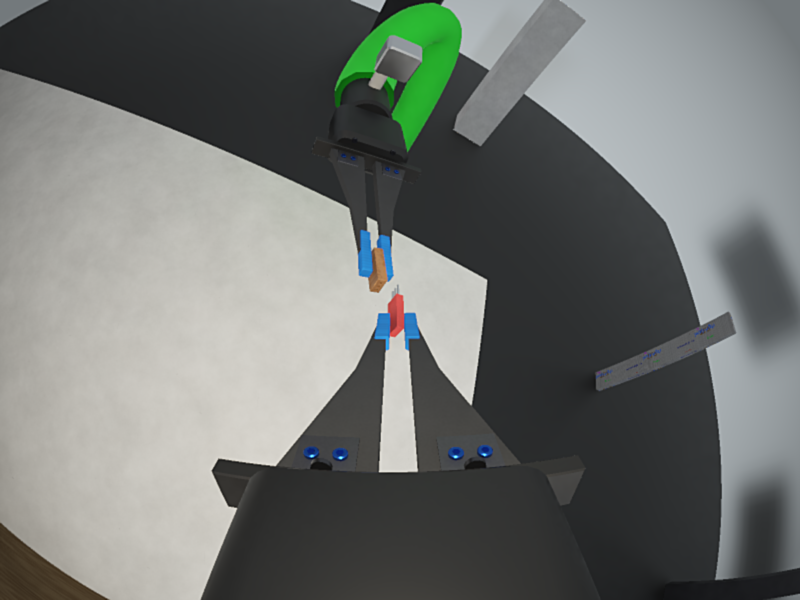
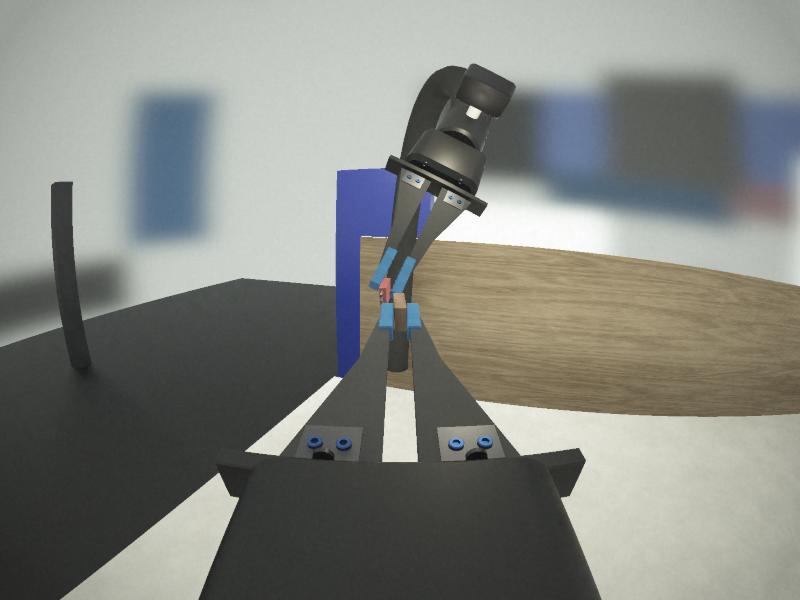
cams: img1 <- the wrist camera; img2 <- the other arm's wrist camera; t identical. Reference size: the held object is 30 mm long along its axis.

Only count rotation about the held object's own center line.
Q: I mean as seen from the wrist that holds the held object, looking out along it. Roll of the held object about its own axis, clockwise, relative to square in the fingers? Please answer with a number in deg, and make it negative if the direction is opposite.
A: 27
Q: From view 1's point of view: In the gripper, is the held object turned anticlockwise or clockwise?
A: clockwise
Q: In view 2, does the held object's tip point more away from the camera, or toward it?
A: toward
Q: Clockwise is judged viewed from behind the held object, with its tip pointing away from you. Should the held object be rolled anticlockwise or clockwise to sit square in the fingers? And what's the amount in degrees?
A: anticlockwise, 27°
